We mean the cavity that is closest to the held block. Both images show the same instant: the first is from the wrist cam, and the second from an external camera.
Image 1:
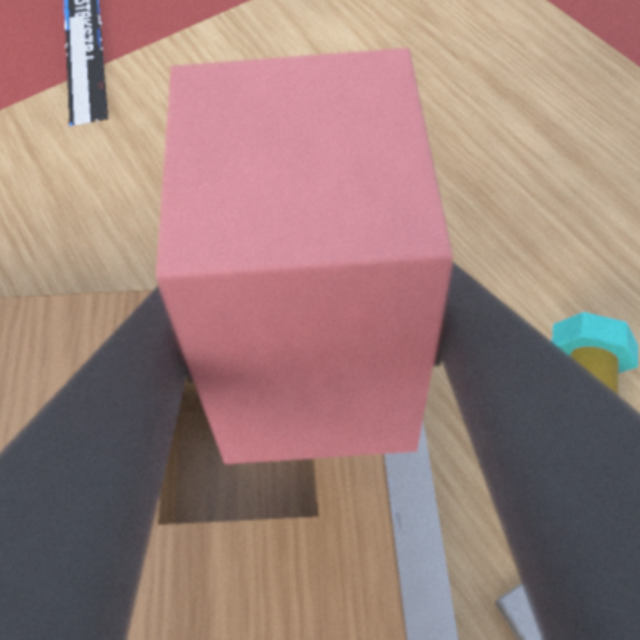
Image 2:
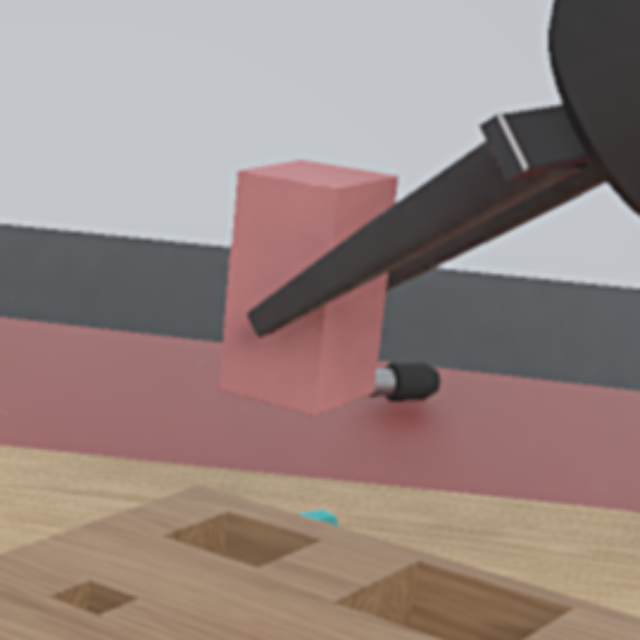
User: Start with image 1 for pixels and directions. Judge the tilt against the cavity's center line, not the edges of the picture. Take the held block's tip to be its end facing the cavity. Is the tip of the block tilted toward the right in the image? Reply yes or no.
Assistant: yes
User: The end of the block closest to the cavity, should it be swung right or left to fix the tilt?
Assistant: It should be swung left.
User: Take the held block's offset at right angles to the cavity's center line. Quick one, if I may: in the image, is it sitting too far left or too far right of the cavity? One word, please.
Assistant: right
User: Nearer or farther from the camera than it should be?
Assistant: nearer
